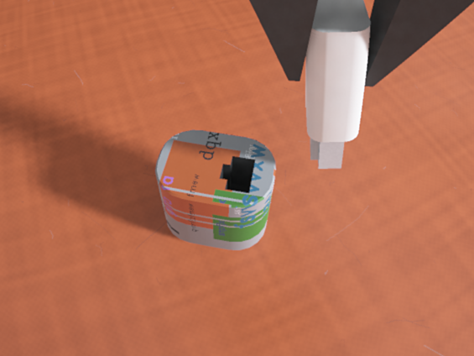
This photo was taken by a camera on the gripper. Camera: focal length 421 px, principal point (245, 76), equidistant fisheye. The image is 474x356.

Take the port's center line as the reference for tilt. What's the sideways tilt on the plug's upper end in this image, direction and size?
Left, 8°
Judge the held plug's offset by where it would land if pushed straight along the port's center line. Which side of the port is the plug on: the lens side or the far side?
the far side
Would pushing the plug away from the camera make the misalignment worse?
Yes
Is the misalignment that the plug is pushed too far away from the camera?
Yes
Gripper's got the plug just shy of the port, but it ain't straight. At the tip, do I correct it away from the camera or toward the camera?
Away
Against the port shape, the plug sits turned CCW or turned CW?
CCW
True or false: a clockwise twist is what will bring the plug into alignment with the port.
True
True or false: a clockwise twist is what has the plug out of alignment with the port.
False
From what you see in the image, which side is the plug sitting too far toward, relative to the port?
The right
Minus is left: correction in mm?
-24.1 mm
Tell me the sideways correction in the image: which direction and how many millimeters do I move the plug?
Left, 24.1 mm
